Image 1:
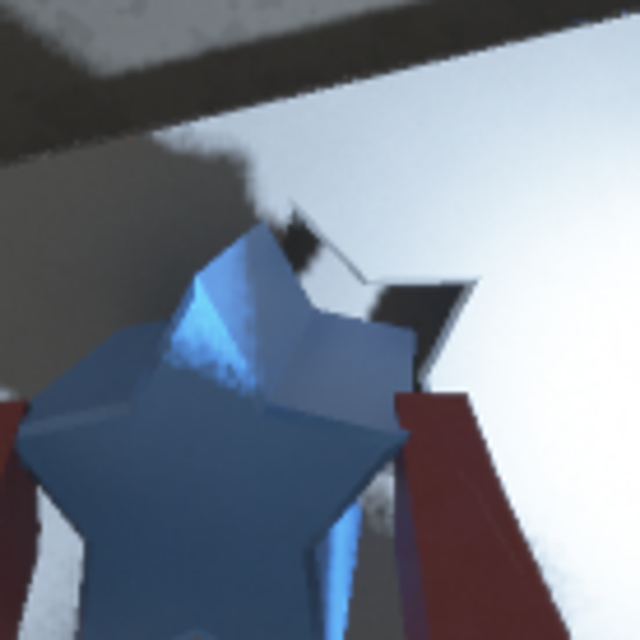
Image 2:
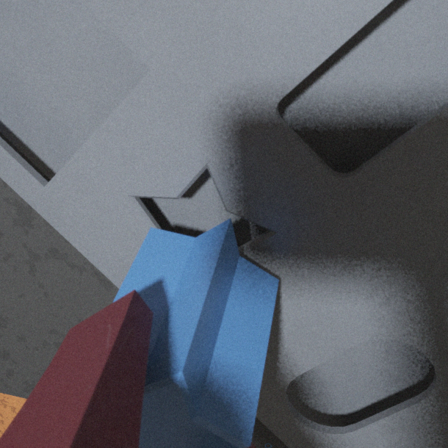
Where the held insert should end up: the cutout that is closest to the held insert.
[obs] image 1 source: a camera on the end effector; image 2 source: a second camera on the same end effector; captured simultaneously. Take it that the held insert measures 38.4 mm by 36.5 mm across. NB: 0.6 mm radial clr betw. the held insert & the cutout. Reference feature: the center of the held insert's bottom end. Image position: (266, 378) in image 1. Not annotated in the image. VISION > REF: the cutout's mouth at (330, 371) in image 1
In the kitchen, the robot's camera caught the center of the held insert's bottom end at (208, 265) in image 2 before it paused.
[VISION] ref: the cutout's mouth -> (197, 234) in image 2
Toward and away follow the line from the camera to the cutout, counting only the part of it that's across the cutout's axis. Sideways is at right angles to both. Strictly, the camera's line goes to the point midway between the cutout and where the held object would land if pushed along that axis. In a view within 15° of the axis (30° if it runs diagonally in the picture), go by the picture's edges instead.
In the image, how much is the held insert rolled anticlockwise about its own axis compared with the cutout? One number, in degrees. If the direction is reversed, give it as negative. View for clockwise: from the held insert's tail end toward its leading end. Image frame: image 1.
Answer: -13
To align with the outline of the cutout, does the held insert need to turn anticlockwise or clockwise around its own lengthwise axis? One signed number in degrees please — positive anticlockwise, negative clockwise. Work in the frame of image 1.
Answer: 13
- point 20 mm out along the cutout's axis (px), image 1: (338, 417)
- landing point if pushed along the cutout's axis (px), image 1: (267, 369)
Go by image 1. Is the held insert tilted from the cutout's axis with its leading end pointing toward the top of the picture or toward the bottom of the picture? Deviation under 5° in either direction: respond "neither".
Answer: neither
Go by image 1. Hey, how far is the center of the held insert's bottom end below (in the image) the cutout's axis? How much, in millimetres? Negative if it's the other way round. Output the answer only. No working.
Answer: -0.2
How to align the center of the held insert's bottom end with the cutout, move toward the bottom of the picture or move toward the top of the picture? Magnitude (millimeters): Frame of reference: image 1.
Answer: 0.2 mm down
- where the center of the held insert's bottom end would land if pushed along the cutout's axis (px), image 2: (212, 257)
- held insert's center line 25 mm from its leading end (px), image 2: (186, 333)
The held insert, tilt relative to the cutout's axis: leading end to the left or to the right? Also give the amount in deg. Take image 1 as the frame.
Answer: 7° right
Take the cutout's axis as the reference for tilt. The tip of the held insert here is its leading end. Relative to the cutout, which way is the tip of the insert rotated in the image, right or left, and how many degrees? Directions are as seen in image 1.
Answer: Right, 7 degrees
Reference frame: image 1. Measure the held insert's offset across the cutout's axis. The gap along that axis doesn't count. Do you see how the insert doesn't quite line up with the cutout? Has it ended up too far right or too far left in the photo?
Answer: It's ended up too far left.
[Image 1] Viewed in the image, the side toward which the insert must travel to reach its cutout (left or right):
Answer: Right
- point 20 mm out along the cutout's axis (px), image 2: (176, 275)
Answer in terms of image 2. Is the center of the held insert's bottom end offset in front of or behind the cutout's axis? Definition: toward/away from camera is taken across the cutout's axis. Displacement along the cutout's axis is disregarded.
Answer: behind
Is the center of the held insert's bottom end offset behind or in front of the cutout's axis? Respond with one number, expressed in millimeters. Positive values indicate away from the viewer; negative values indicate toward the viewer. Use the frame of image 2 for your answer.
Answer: 5.0
